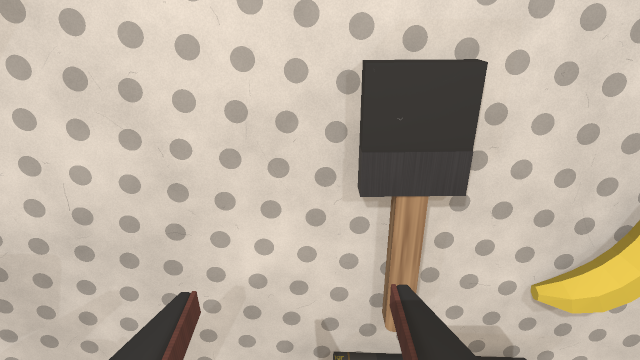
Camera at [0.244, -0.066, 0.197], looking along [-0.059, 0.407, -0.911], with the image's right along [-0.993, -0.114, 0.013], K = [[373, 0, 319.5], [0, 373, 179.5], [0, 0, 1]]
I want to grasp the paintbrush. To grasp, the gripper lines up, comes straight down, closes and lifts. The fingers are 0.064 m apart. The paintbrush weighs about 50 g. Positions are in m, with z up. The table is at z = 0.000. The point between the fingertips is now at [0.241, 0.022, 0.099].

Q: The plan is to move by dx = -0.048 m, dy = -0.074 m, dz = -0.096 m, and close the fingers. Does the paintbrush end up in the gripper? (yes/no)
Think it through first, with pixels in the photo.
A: Open fingertips: [348, 57] and [477, 53]
Their height above the table: 0.003 m
Way in: a finger hits the paintbrush at [484, 64].
Answer: no
